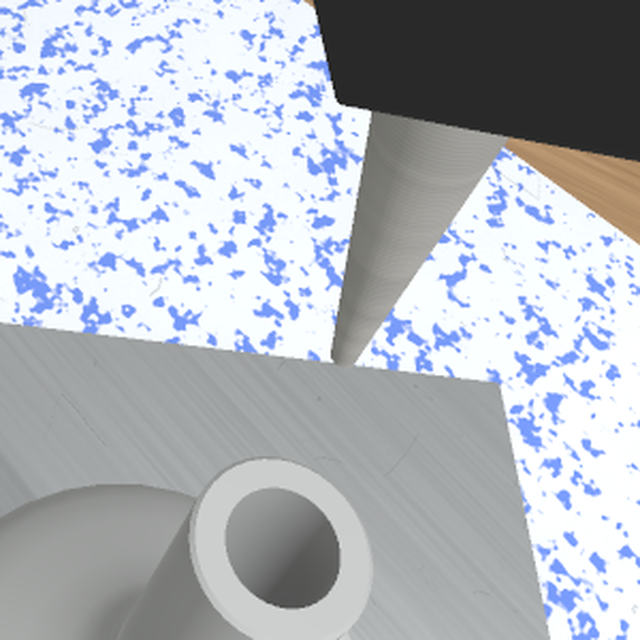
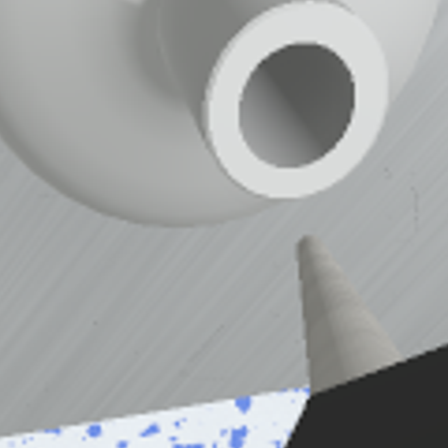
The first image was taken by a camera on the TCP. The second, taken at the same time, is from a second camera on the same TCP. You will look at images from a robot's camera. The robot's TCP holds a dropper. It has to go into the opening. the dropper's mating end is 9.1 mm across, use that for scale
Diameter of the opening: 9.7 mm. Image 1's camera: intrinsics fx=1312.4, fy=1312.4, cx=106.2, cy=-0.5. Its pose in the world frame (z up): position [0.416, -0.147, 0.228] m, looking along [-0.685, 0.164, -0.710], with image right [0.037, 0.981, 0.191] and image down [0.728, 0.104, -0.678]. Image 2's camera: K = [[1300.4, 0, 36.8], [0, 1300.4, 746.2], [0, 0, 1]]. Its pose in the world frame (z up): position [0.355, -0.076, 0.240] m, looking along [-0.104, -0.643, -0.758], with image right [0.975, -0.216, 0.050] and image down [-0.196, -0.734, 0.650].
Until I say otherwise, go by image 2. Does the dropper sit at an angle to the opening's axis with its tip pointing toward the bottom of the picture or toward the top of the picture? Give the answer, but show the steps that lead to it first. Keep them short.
Tip at (309, 246)
10 mm back along its center line: (335, 318)
If it were straight, that would be at (341, 302)
The difference has a component of 16.5 px toward the bottom of the picture
At about 15.22 px/mm, that's 16.5 / 15.22 = 1.1 mm
Its back end leans asin(1.1 / 10) = 6° that way, so its tip points toward the top of the picture
Final answer: up
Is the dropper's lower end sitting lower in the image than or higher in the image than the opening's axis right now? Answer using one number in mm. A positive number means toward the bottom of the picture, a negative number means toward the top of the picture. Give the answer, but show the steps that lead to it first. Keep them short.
Tip at (309, 246), opening at (296, 107)
Gap along the axis ≈ 23.8 mm
Pushed straight in, it lands at (250, 145)
Its miss has a component of 38.2 px toward the bottom of the picture
Scale that way ≈ 12.85 px/mm
Offset = 38.2 / 12.85 = 3.0 mm
Final answer: 3.0
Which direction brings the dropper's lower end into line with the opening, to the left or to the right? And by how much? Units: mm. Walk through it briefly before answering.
Tip at (309, 246), opening at (296, 107)
Gap along the axis ≈ 23.8 mm
Pushed straight in, it lands at (250, 145)
Its miss has a component of 41.8 px to the left
Scale that way ≈ 11.85 px/mm
Offset = 41.8 / 11.85 = 3.5 mm
Final answer: right, 3.5 mm
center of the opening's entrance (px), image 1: (283, 546)
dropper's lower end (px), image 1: (343, 356)
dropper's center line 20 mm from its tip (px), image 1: (415, 177)
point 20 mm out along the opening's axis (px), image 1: (364, 437)
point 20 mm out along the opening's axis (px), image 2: (353, 184)
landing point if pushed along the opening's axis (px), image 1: (251, 495)
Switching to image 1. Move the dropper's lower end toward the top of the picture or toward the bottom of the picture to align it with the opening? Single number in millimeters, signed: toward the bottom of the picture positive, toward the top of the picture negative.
4.0
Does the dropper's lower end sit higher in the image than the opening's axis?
yes
